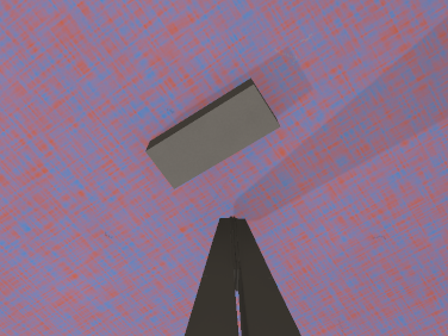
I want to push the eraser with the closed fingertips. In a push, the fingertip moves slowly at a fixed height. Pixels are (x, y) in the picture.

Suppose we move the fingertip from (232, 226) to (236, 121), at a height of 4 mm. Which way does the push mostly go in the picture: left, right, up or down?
up

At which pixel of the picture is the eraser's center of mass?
(212, 134)

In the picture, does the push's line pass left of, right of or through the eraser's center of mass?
Right of it

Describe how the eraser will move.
It slides, and turns counterclockwise by about 30° (seen from above).
